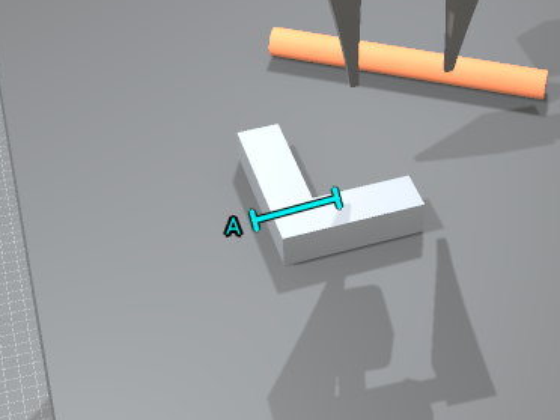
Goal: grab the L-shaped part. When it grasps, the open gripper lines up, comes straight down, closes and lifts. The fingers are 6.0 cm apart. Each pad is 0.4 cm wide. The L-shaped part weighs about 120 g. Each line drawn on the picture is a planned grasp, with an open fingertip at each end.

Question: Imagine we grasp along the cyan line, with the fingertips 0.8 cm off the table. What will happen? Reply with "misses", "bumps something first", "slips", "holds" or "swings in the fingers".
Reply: holds
